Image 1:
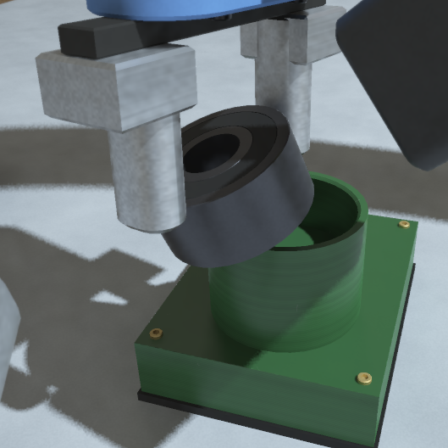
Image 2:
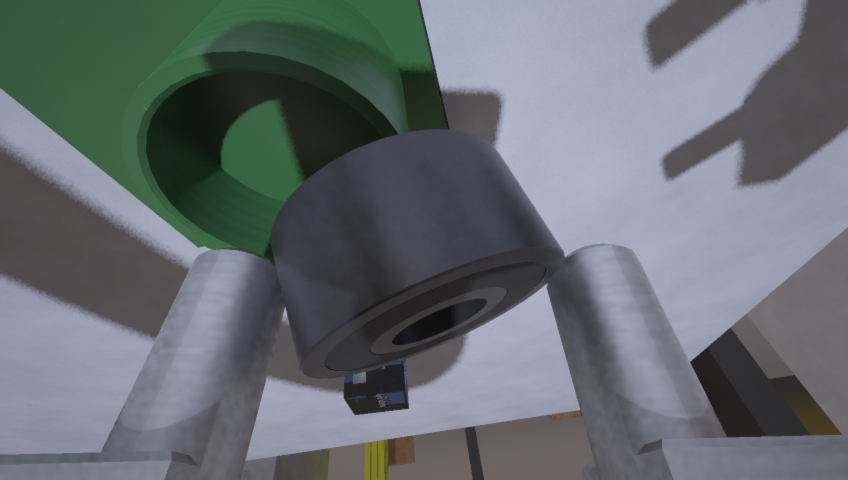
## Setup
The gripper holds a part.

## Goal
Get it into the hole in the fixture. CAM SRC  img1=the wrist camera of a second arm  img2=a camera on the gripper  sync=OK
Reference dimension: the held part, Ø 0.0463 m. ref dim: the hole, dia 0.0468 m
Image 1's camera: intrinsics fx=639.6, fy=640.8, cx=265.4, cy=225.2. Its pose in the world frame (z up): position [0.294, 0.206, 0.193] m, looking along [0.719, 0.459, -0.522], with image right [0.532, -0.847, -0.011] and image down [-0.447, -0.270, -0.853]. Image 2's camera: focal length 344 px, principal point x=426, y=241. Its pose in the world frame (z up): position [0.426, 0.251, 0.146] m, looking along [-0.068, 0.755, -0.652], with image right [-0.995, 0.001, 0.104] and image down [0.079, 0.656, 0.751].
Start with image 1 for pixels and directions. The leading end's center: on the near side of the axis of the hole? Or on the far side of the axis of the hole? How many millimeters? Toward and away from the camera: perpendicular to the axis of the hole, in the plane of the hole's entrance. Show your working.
Image 1: leading end at x=239, y=210, hole at x=285, y=205
Image 2: leading end at x=397, y=222, hole at x=284, y=191
Let g be the gap along the axis, d the offset away from image 1's camera, and s the offset to the right in image 1
s ≈ -14.3 mm
In image 1 it looks -1.5 mm out along the axis: 0.87 g + 0.49 d + 0.02 s = -1.5
In image 2 it looks 21.2 mm across the axis (right is positive): -0.51 d - 0.86 s = 21.2
Solving: g = 8.4 mm, d = -17.5 mm
So: Near side, 17.5 mm
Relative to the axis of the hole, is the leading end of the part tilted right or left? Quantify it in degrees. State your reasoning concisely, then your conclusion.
Leading end at x=239, y=210
20 mm back along its center line: x=212, y=156
If it were straight, that would be at x=237, y=148
The difference has a component of 24.6 px left
At about 3.6 px/mm, that's 24.6 / 3.6 = 6.8 mm
Its rear end leans asin(6.8 / 20) = 20° that way, so its leading end points right
So: Right, 20 degrees
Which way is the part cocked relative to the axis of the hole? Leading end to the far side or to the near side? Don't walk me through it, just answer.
Far side
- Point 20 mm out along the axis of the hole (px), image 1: x=286, y=149
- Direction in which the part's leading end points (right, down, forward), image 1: [0.35, 0.73, 0.59]
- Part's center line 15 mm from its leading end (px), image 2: x=426, y=289
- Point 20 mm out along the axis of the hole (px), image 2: x=264, y=271
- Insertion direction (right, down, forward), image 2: [-0.10, -0.75, 0.65]
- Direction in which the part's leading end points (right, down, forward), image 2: [-0.38, -0.82, 0.42]
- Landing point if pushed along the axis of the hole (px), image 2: x=395, y=193
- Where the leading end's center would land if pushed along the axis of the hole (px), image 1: x=240, y=235
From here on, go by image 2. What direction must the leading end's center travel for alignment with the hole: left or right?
Left
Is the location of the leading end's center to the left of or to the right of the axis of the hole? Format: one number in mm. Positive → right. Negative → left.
22.3
